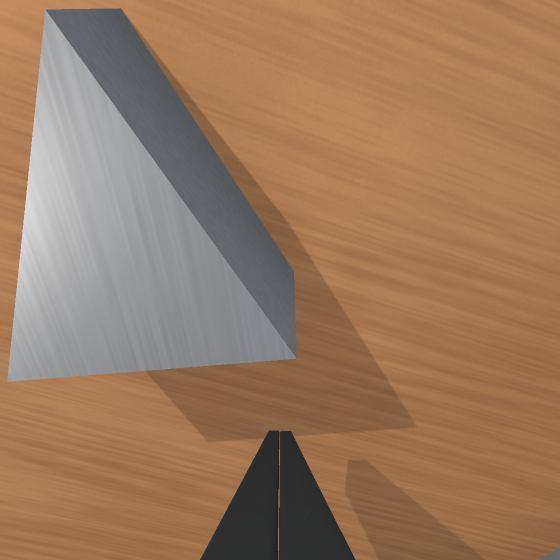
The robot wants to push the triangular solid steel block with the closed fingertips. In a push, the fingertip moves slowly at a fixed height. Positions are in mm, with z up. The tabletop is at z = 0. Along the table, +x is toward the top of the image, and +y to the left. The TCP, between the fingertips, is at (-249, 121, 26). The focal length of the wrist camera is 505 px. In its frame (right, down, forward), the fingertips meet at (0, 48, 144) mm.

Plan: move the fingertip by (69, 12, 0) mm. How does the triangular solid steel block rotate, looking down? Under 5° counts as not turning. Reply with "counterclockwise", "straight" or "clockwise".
counterclockwise

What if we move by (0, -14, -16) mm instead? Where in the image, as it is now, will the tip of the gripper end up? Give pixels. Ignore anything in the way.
(323, 409)

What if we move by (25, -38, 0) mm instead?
(426, 379)
